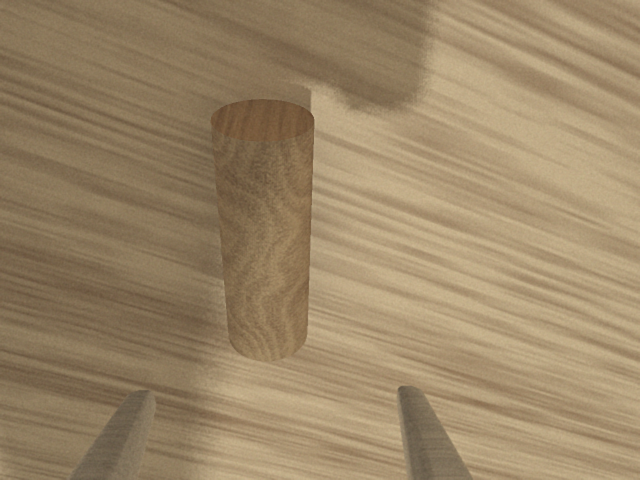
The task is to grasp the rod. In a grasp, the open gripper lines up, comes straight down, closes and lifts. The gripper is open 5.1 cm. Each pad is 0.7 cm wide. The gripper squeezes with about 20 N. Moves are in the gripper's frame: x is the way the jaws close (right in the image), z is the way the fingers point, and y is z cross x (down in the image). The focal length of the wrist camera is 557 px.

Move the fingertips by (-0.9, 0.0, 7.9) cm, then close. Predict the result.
It slips out of the fingers as they lift.

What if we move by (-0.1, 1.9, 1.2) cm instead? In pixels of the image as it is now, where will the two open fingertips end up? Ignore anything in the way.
(176, 410) and (382, 407)

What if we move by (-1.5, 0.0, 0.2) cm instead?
(84, 392) and (323, 388)
